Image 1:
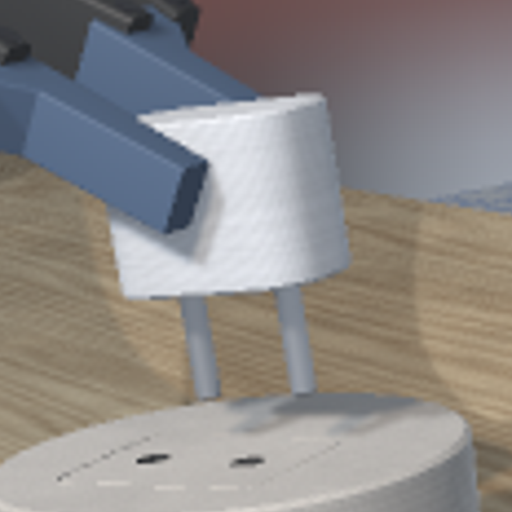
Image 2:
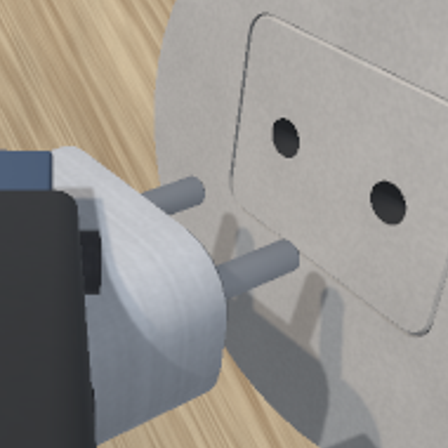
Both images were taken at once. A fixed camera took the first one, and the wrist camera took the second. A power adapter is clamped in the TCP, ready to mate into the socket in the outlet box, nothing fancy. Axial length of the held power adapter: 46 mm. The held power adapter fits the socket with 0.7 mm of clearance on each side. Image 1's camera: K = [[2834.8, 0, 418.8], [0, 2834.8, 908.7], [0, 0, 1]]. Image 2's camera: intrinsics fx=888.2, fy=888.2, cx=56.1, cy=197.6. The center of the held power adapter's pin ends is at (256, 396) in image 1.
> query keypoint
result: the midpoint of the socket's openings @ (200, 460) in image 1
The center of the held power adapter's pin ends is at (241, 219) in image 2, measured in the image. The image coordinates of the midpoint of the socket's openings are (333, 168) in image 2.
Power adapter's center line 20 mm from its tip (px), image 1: (235, 275)
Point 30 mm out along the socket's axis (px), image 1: (174, 278)
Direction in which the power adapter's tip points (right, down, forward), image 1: [0.15, 0.92, 0.35]
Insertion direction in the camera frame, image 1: [0.11, 0.92, 0.38]
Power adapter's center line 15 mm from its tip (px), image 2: (154, 253)
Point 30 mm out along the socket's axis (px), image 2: (142, 228)
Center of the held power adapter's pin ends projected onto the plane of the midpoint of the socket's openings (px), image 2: (289, 204)
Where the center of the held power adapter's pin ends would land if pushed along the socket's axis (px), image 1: (263, 446)
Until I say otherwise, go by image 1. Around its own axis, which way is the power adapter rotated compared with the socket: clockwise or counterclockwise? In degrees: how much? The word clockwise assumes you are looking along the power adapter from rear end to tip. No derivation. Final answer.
0 degrees
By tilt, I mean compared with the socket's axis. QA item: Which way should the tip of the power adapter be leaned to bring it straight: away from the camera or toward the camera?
The tip should be leaned 2° away from the camera.
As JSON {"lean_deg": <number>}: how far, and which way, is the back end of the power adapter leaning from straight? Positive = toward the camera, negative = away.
{"lean_deg": -2}
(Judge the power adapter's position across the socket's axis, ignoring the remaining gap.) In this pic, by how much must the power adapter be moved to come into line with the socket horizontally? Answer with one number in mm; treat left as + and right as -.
+11 mm
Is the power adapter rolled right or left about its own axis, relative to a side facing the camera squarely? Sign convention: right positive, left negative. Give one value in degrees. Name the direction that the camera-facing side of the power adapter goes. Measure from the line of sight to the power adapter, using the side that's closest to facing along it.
-35
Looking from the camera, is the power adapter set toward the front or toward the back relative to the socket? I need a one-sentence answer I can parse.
It is set toward the back.
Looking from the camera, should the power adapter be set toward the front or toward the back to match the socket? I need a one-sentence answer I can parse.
It should be set toward the front.
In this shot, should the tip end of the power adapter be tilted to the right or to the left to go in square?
It should be tilted to the left.
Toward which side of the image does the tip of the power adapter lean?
Right
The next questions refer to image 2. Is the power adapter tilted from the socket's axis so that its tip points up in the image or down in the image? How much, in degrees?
2 degrees up
